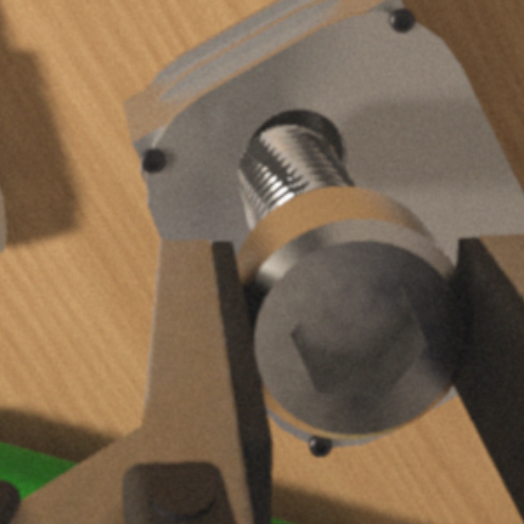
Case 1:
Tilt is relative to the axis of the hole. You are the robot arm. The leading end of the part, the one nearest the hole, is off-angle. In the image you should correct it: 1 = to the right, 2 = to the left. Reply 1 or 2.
2
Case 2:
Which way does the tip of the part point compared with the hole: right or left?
Right
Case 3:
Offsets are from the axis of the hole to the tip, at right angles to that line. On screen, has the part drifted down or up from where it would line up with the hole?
Up
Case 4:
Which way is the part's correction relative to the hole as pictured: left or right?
Right
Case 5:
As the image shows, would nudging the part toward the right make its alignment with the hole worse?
No
